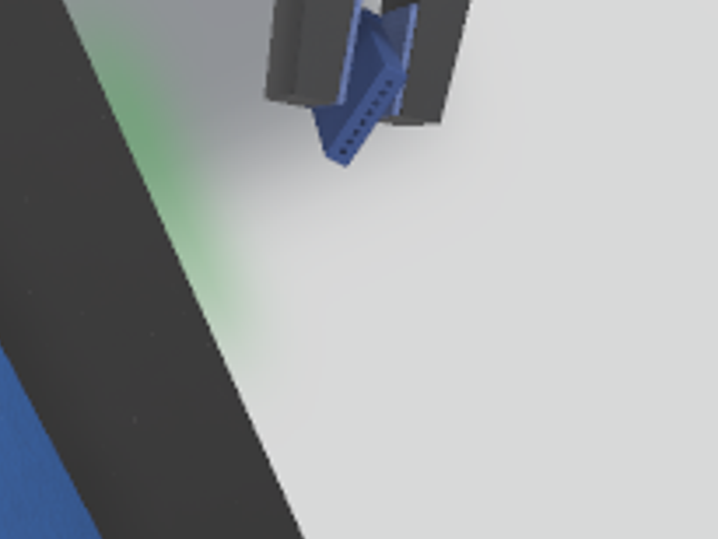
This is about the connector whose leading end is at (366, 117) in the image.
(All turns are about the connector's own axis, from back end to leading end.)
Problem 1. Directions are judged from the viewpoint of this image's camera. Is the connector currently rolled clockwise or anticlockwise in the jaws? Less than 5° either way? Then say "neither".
clockwise
